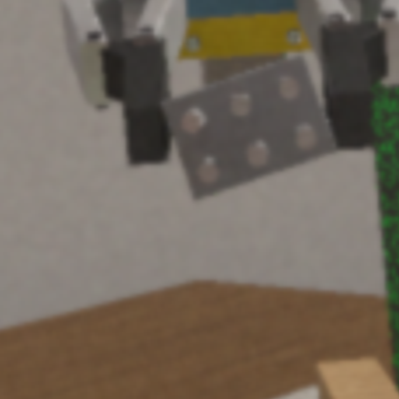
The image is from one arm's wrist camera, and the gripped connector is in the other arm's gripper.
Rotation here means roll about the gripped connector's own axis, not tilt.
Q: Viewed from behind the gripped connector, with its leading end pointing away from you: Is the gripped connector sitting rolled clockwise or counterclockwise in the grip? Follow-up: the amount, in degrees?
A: 15 degrees clockwise
